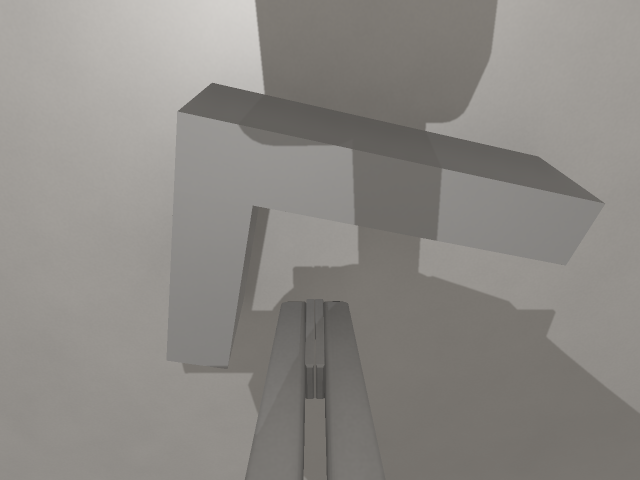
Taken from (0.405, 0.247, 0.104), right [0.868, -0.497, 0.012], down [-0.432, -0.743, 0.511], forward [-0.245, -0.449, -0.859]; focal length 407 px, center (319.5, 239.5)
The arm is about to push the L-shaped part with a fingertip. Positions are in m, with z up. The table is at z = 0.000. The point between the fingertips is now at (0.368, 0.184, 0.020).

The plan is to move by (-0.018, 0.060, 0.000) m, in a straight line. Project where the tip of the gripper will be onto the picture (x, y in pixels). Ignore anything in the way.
(99, 161)

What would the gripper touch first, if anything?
The L-shaped part
